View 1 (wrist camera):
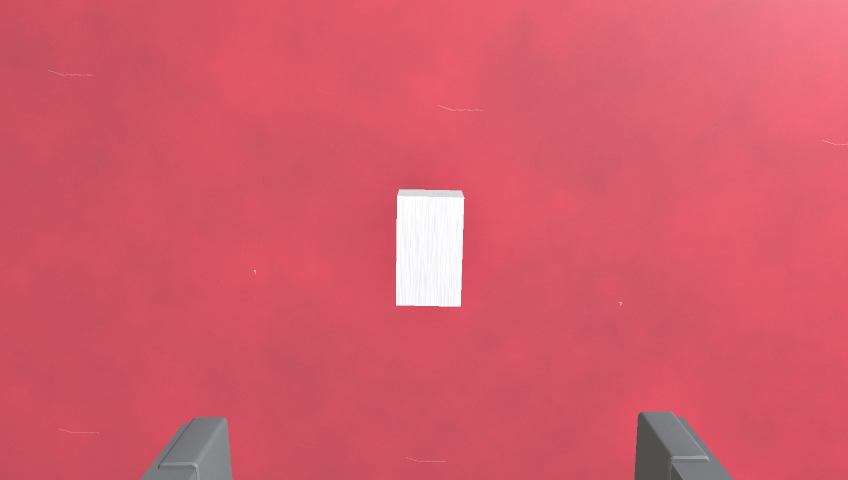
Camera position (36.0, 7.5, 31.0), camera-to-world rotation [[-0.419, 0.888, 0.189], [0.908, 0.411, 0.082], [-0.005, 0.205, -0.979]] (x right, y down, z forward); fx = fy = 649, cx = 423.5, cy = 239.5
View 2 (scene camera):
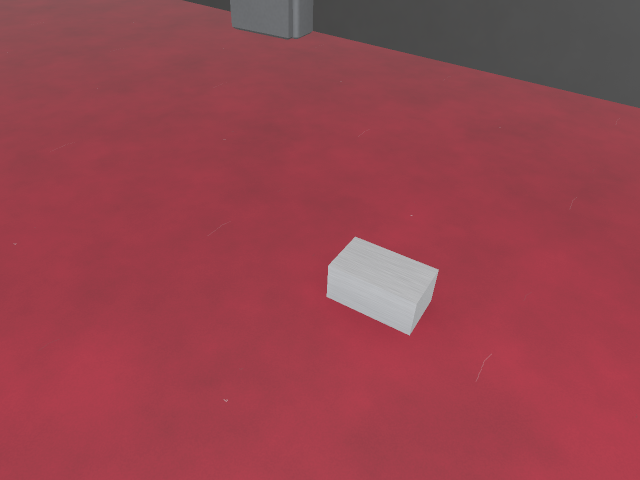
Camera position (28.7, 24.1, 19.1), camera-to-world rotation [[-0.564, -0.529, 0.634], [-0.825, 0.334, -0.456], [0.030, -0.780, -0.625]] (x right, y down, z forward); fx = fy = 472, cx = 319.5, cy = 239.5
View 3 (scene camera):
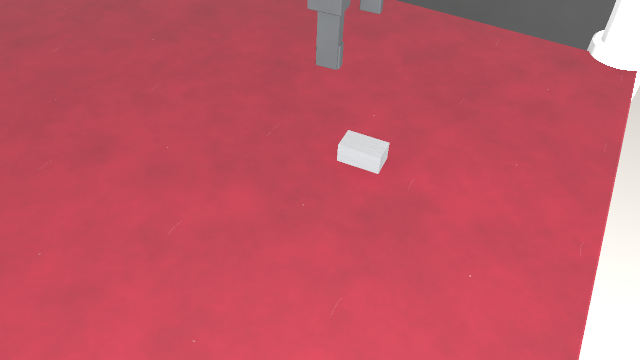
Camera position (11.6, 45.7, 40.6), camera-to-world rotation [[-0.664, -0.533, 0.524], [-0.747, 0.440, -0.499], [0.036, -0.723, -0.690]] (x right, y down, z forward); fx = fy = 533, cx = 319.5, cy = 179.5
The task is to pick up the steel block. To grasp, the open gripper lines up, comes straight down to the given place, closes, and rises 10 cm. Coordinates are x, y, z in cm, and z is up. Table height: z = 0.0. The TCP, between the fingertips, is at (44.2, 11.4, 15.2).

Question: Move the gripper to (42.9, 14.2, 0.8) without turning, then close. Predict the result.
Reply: It slips out as the fingers close.

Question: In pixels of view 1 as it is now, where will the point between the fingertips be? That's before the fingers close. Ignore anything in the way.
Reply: (494, 296)

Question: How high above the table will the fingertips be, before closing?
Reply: 0.8 cm
